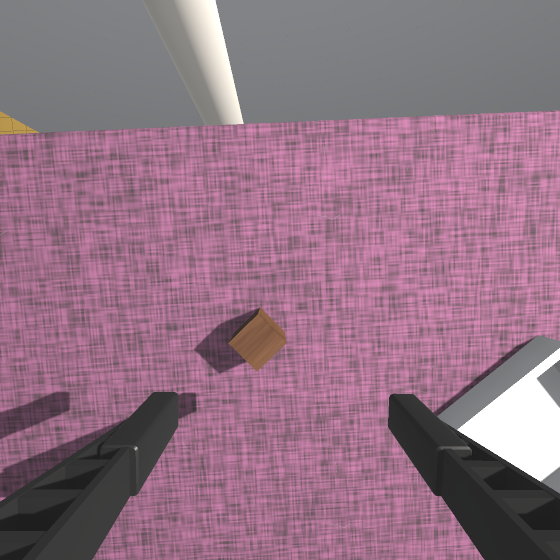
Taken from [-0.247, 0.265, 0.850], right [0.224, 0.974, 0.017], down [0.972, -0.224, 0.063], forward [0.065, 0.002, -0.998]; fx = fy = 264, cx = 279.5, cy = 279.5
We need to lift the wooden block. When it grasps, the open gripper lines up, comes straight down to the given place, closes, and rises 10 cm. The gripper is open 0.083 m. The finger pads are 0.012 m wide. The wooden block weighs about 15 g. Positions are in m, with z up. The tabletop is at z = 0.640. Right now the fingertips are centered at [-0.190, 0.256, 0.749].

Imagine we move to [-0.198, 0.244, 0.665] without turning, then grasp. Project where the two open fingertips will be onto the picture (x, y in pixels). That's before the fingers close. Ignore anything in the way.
[203, 337] and [320, 338]

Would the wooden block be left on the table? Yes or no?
No

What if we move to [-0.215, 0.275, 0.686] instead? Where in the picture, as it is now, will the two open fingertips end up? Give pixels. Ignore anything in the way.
[235, 309] and [367, 311]

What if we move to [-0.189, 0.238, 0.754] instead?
[127, 430] and [349, 431]

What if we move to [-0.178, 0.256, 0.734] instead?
[197, 416] and [379, 417]

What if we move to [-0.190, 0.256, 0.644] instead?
[227, 336] and [332, 337]
